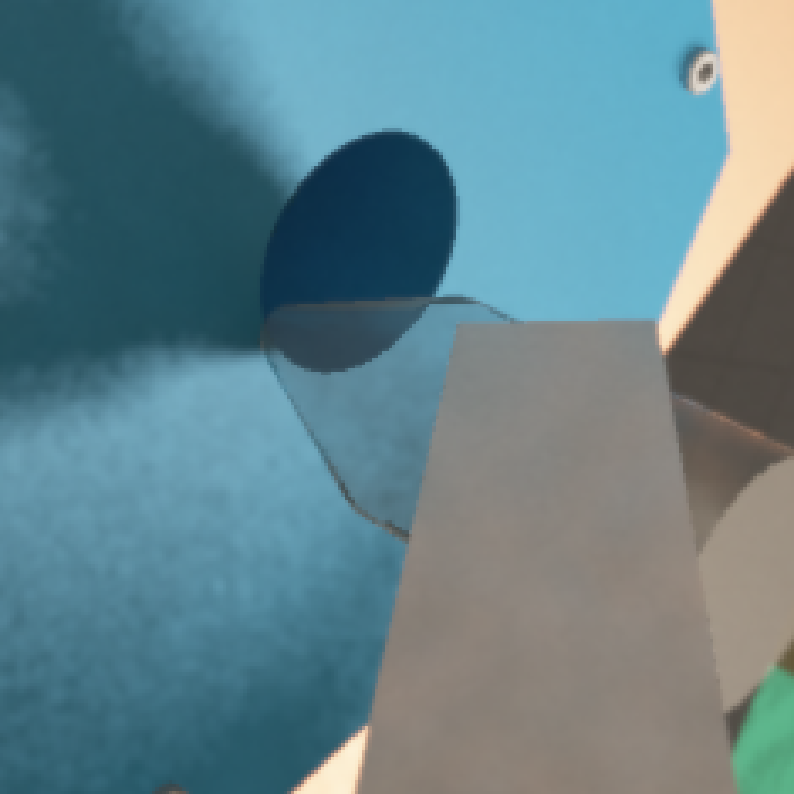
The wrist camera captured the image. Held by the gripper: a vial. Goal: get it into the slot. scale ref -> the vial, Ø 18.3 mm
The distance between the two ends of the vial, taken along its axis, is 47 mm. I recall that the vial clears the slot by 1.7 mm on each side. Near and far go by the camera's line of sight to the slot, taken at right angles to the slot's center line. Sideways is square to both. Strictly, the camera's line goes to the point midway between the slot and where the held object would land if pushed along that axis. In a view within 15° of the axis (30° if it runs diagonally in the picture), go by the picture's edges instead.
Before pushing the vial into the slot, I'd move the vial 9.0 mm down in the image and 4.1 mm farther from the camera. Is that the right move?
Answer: Not yet. That move goes the wrong way. Swing the vial's tail end 2.6° down in the image and 2.1° closer to the camera, pivoting on its tip. Shift the vial 9.0 mm up in the image and 4.1 mm farther from the camera. Then push it straight in.
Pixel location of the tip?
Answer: (280, 331)
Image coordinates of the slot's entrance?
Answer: (363, 253)
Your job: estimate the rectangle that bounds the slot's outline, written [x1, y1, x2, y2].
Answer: [260, 130, 458, 371]
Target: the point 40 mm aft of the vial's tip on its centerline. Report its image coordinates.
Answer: (672, 543)
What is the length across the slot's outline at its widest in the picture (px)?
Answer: 259 px
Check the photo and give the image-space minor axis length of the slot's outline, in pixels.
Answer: 174 px
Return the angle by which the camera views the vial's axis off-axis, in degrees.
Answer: 48.7°
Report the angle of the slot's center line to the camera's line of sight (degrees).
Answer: 47.6°
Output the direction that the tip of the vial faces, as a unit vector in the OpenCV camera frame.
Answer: [-0.73, -0.28, 0.62]
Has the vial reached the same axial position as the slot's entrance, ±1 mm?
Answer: Yes
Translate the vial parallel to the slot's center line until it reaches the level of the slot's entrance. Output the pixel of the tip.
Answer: (278, 330)
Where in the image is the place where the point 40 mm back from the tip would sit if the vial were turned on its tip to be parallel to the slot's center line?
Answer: (649, 562)
